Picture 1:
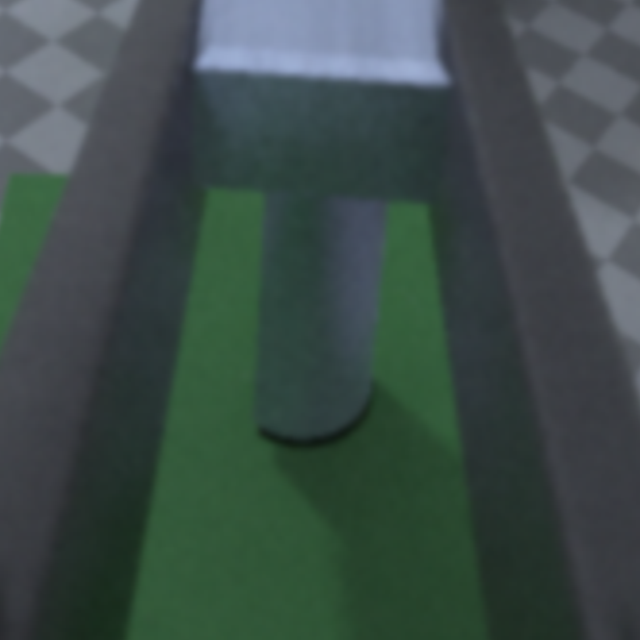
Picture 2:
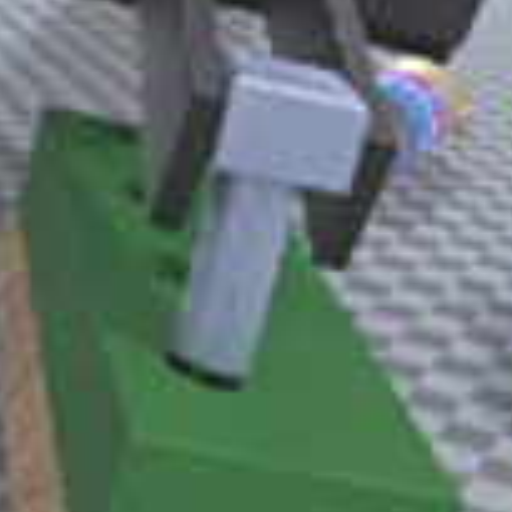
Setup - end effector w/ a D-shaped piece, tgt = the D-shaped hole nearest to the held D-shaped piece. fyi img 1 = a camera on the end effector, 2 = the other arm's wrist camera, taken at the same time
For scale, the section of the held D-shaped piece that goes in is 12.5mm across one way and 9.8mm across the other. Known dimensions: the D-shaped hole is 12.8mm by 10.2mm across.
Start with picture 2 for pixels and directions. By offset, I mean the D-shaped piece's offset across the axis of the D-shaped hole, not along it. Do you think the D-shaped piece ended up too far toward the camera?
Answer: No
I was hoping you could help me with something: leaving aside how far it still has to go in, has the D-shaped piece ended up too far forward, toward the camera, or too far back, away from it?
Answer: back
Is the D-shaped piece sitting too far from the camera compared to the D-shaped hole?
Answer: Yes
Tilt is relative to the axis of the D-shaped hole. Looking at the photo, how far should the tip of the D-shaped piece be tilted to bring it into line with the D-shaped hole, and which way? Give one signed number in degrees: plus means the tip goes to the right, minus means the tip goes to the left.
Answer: -2.2°
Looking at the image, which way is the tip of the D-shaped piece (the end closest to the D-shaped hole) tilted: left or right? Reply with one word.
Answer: right
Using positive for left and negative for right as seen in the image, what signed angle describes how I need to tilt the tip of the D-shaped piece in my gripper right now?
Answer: 2.2°
